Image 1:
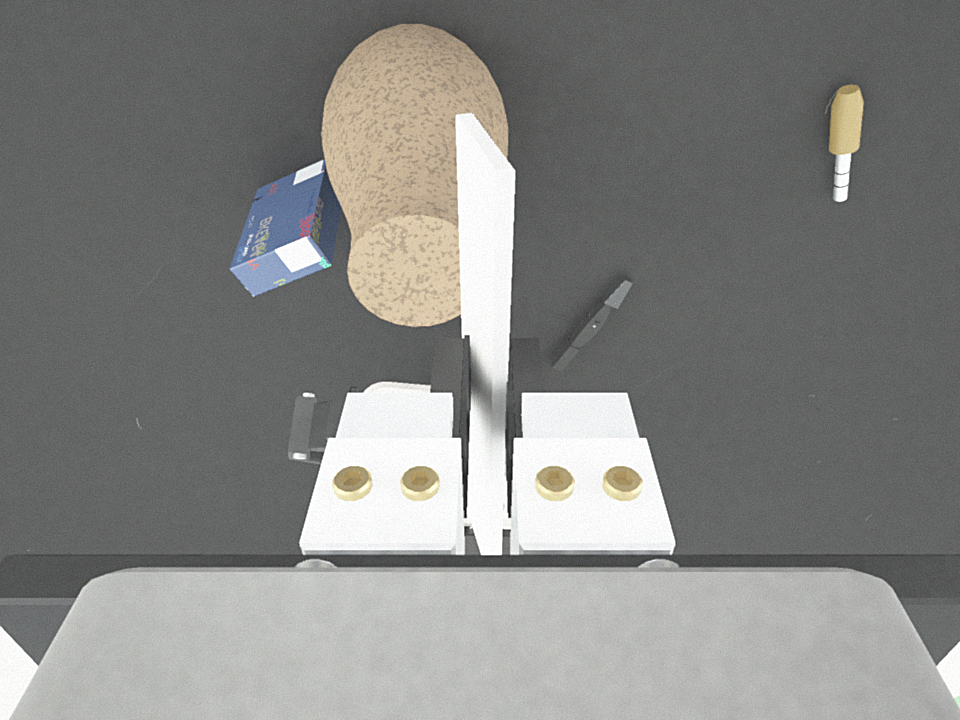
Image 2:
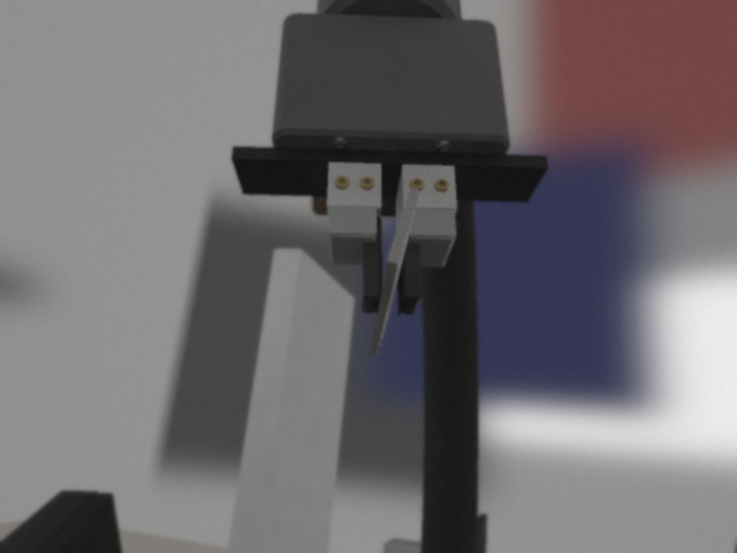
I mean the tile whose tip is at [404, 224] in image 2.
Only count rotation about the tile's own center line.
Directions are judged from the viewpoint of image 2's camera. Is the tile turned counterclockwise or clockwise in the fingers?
Clockwise
